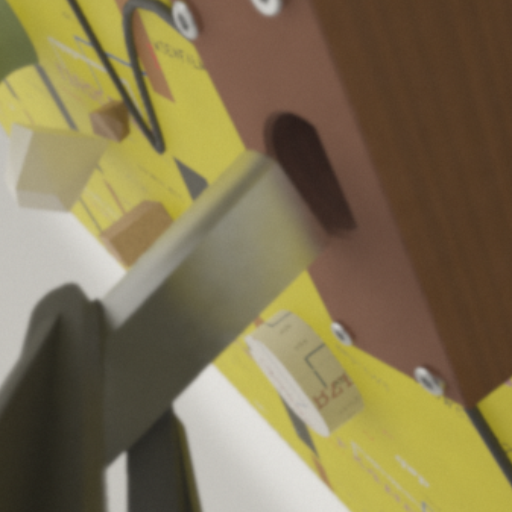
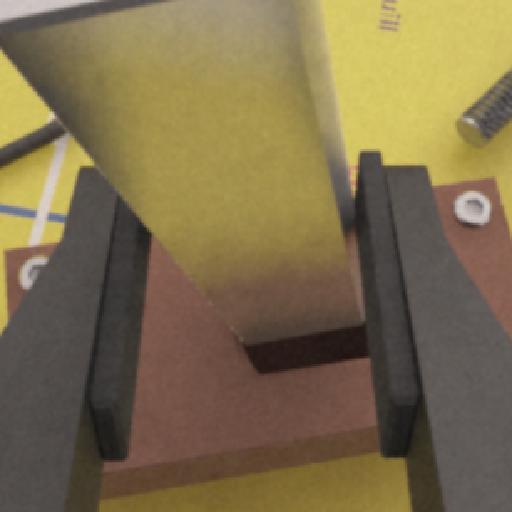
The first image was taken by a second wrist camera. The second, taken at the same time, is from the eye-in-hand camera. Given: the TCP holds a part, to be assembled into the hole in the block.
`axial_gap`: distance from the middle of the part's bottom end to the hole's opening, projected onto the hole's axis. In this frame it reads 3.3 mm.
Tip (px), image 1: [287, 196]
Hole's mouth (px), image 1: [311, 178]
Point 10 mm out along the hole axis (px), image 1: [261, 216]
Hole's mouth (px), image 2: [311, 323]
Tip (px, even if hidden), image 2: [297, 296]
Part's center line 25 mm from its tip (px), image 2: [275, 246]
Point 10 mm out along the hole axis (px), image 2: [315, 304]
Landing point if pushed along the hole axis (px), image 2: [296, 302]
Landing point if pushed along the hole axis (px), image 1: [303, 184]

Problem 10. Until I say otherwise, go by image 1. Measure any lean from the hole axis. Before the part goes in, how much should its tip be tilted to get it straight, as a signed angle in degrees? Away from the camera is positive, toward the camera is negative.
+3.4°

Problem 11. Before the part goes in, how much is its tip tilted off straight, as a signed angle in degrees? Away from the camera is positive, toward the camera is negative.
-3.4°

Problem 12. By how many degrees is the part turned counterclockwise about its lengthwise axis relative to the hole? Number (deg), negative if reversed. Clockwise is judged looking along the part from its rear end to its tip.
-0.8

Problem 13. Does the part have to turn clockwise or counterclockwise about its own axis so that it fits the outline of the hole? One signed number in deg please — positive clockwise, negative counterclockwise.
-0.8

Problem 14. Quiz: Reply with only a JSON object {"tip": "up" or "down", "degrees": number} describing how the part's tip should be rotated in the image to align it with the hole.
{"tip": "down", "degrees": 8.6}

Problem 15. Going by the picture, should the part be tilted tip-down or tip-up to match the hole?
tip-down

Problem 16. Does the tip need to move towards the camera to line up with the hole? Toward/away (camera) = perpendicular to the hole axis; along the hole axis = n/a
Yes

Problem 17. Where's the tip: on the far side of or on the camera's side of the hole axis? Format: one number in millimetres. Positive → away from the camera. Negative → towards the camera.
3.9
